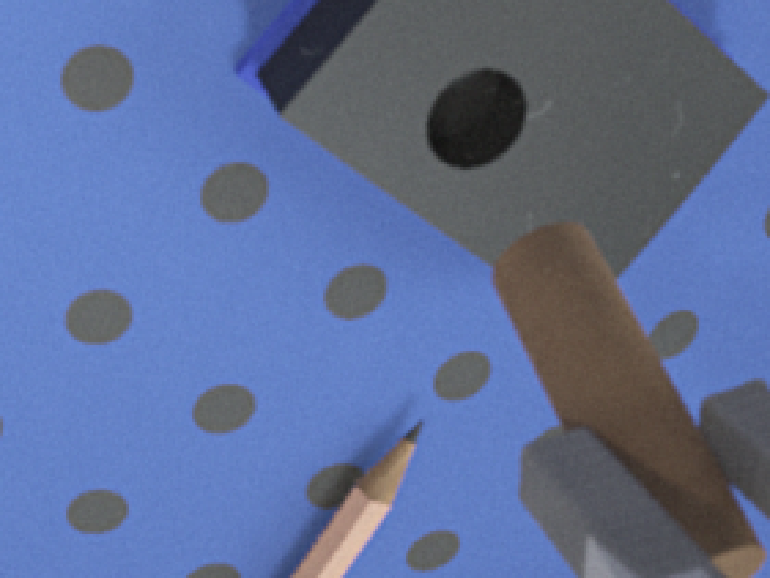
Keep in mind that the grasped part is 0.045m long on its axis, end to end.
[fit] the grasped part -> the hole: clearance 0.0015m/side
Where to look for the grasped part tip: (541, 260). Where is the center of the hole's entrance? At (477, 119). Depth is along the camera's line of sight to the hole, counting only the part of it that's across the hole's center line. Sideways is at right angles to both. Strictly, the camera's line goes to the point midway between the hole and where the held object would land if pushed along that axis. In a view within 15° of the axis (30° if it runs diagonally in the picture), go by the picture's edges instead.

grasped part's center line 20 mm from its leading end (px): (610, 391)
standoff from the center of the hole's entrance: 37.7 mm
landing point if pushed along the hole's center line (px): (433, 128)
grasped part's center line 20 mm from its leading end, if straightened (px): (615, 352)
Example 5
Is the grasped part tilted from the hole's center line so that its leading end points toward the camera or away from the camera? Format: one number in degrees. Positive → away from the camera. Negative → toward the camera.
-14
